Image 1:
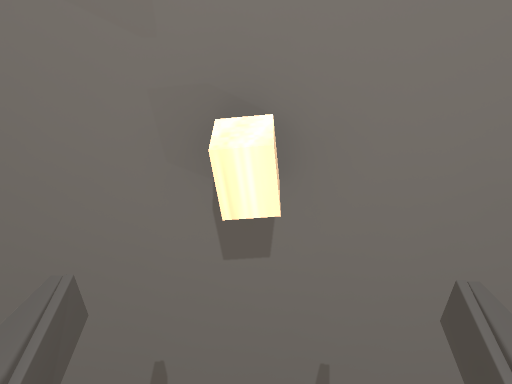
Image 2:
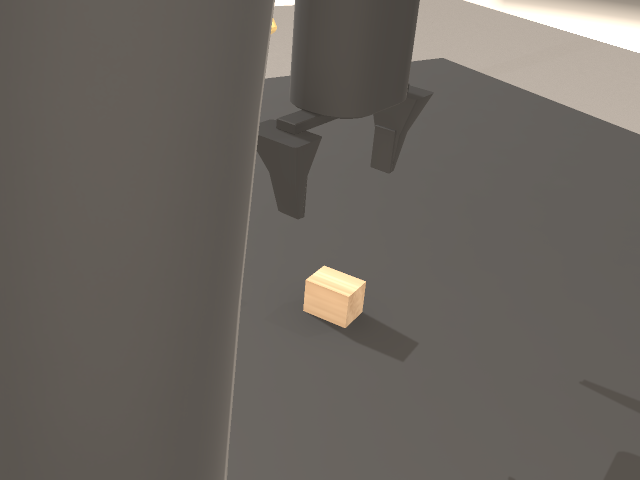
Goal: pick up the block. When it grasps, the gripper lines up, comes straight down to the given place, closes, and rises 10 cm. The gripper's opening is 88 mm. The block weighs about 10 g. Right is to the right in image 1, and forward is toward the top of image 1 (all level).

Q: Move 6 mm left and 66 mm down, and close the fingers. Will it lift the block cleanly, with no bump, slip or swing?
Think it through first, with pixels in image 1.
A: Open fingertips: (127, 153) and (367, 155)
Their height above the table: 16 mm
Way in: clear.
The fingers overlap it by 8 mm from their tips.
Width at the pads: 23 mm
Once gripped, the pads press on it head-on.
Weight: about 10 g
Center of mass: (247, 167), 9 mm horizontally from the middle of where it's gripped
The pads can hold that.
Answer: Yes.

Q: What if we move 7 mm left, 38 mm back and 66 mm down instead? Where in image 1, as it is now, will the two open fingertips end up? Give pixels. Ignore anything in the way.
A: (141, 231) and (351, 234)

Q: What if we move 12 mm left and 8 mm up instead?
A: (18, 319) and (404, 325)

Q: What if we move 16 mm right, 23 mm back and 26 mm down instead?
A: (175, 280) and (449, 284)

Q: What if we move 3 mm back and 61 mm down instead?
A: (142, 167) and (387, 169)
